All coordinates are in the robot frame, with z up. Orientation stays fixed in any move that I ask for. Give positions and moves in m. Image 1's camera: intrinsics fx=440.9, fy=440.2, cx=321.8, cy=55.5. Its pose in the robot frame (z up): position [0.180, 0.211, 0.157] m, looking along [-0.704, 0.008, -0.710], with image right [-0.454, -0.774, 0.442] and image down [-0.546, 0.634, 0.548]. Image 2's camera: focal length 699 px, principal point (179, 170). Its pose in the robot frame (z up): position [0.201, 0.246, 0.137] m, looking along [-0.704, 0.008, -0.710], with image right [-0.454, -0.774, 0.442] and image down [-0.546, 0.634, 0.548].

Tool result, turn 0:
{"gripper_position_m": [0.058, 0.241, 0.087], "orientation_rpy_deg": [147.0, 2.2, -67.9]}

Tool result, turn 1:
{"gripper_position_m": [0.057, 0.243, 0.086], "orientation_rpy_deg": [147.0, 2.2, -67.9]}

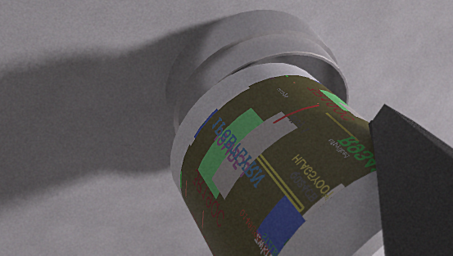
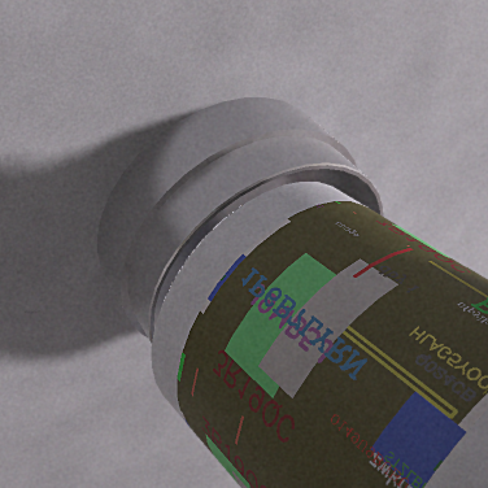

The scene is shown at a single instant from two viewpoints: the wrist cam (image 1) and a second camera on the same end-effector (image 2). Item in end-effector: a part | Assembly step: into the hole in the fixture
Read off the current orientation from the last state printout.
[147.0, 2.2, -67.9]
